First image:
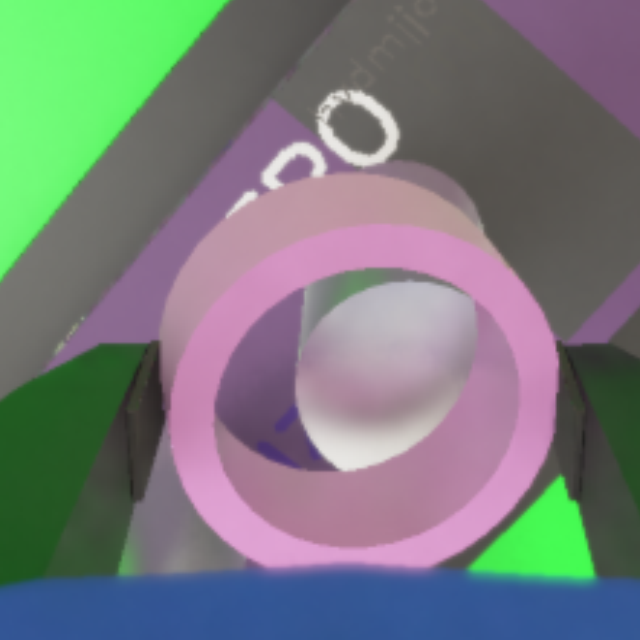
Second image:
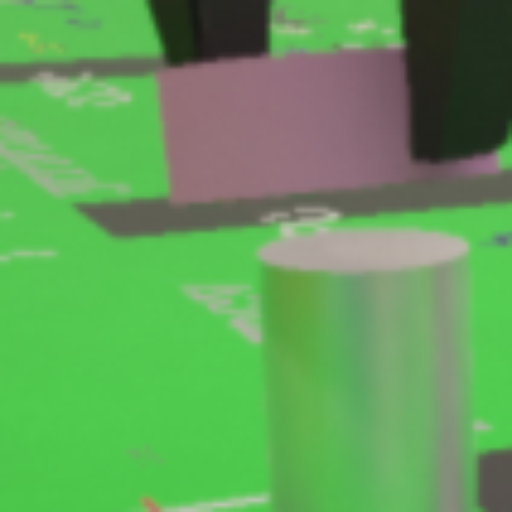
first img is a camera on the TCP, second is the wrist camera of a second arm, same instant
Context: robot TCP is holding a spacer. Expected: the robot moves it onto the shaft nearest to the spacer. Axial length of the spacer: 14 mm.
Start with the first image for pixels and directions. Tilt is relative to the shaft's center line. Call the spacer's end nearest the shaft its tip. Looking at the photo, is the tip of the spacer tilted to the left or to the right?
To the left.

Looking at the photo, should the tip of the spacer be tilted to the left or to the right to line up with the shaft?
To the right.

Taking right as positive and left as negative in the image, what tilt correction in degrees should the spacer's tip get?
11°

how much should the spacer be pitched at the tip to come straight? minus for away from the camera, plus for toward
-3°

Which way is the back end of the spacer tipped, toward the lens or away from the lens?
Away from the lens

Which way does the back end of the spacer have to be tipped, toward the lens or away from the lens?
Toward the lens

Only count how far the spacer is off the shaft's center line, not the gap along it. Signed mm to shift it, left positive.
-7 mm

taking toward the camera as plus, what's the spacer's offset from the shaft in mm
+8 mm
